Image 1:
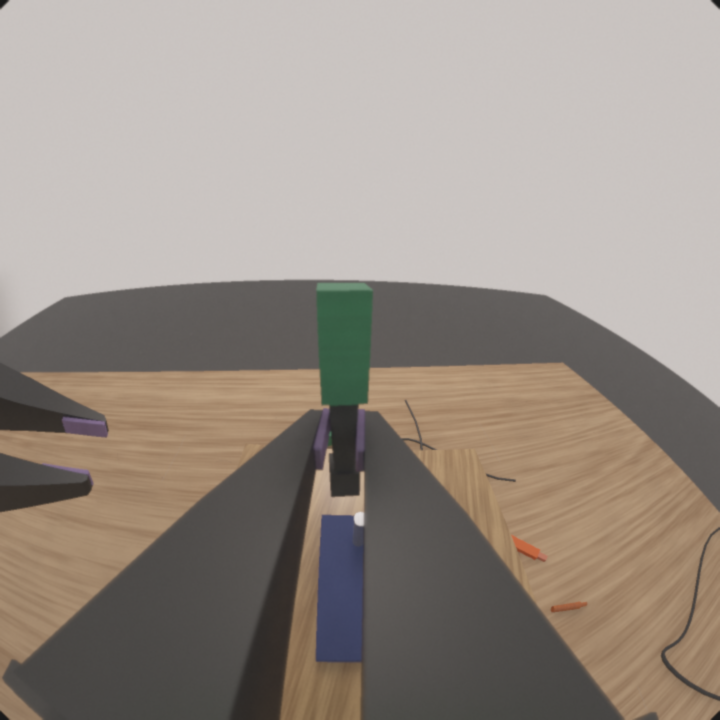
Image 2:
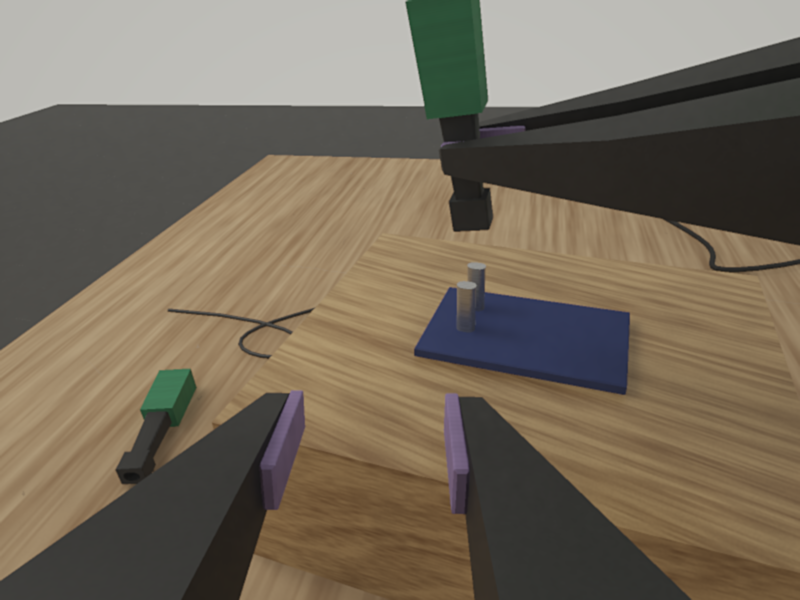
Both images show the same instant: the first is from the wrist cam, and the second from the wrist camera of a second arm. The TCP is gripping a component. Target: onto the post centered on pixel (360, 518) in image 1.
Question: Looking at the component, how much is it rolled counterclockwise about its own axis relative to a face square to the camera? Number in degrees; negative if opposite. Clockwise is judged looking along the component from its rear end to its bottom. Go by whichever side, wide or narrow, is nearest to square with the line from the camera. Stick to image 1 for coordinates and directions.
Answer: +3

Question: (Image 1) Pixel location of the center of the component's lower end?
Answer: [344, 485]

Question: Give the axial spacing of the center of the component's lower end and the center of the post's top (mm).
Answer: 30.0 mm

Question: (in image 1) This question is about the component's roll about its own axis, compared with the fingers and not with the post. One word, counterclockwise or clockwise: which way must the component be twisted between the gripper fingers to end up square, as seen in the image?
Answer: clockwise

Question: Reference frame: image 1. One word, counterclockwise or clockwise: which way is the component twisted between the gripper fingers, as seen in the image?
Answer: counterclockwise

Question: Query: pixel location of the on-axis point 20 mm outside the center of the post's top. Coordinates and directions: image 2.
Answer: [467, 239]

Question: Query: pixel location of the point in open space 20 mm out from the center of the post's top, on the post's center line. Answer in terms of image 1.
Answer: [364, 493]

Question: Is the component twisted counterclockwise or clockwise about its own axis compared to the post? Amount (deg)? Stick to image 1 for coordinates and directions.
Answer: Counterclockwise, 4 deg

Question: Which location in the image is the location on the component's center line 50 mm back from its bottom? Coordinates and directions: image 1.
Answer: [342, 362]

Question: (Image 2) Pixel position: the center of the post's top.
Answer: [466, 285]

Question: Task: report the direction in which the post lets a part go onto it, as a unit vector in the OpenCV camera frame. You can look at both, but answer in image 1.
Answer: [-0.07, 0.88, 0.46]

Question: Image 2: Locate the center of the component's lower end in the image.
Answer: [473, 224]

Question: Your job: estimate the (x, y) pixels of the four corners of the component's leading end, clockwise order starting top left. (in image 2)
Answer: [458, 219], [494, 217], [489, 230], [452, 232]

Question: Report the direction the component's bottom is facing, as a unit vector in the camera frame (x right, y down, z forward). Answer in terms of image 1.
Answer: [-0.01, 0.94, 0.34]

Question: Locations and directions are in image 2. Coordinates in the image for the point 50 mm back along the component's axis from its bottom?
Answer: [453, 76]

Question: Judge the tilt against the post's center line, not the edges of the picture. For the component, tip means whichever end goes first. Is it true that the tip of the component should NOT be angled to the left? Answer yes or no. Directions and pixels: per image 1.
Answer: no

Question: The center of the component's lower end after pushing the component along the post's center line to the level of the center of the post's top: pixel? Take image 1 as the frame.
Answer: [342, 526]

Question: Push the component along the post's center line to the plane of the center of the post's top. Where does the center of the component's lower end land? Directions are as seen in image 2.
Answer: [471, 297]

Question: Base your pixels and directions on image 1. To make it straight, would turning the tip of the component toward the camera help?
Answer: No

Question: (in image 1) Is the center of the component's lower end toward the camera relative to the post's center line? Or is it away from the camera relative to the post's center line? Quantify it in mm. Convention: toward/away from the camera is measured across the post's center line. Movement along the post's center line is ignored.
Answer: Toward, 5.0 mm

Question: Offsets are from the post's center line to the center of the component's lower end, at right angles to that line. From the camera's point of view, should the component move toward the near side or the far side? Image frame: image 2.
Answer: Toward the far side.

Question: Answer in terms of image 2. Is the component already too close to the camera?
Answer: Yes
